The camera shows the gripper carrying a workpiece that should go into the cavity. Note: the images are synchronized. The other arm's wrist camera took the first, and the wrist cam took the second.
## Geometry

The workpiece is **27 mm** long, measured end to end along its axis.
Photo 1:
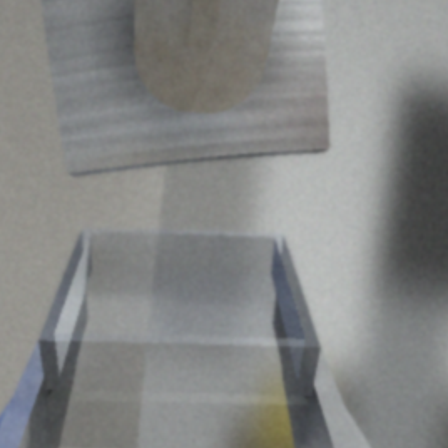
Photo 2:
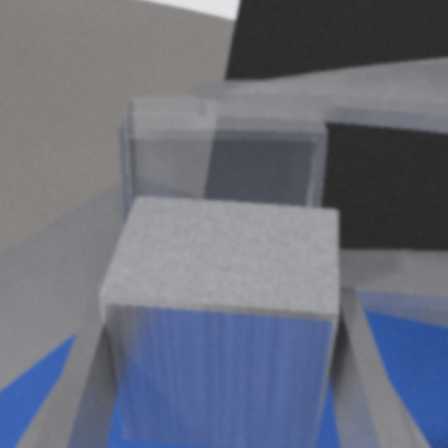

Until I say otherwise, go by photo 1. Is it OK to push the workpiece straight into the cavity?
Not yet. Tilt the workpiece's tail end 8° right and 6° toward the camera, pivoting on its leading end. Shift the workpiece 1.9 mm left and 2.7 mm away from the camera. Then guide it straight in.

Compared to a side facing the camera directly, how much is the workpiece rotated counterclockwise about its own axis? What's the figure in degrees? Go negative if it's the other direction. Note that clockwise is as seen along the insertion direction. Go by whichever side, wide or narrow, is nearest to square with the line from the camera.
0
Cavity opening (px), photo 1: (181, 276)
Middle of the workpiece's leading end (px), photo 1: (197, 143)
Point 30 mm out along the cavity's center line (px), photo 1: (186, 106)
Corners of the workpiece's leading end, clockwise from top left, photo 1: (108, 140), (286, 123), (323, 153), (74, 177)
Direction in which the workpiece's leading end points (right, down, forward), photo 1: [0.10, 0.86, 0.51]
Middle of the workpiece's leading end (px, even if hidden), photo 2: (235, 276)
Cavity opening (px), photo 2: (221, 221)
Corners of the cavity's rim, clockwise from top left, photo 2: (129, 139), (316, 141), (303, 296), (138, 294)
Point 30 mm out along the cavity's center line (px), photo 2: (219, 300)
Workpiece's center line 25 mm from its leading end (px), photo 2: (218, 379)
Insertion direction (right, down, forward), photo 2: [-0.02, -0.63, 0.78]
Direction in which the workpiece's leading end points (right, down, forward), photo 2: [0.09, -0.72, 0.68]
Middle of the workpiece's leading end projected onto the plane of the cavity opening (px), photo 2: (234, 214)
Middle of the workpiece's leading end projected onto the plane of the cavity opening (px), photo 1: (191, 284)

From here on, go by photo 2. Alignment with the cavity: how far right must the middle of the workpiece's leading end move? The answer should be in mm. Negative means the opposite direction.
-2.7

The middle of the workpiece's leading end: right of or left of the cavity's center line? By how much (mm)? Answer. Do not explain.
Right, 2.7 mm
